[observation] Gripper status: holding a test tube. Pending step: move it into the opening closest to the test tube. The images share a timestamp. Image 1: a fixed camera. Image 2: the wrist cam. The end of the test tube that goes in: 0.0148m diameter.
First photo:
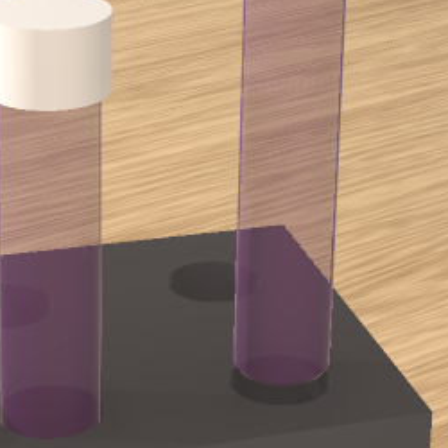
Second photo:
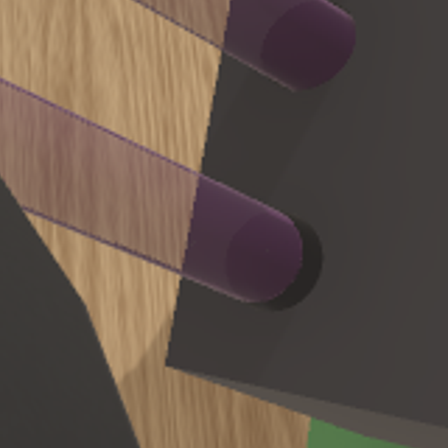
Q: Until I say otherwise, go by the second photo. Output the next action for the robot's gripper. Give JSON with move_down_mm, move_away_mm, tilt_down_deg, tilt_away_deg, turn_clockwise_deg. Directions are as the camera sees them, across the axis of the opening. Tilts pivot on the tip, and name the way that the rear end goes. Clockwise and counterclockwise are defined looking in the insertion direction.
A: {"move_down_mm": -0.2, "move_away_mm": -0.2, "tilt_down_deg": 0, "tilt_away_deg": 0, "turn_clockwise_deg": 0}
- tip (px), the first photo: [281, 365]
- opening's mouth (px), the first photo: [279, 379]
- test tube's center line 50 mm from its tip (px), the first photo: [292, 58]
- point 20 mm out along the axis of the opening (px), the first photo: [284, 262]
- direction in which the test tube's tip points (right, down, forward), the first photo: [-0.04, 0.94, 0.34]
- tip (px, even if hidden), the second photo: [259, 256]
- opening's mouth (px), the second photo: [272, 260]
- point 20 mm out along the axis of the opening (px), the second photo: [187, 222]
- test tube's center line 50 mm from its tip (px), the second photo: [26, 151]
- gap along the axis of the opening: 2.7 mm
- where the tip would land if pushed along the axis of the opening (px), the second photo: [270, 260]
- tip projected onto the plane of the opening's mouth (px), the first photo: [280, 380]
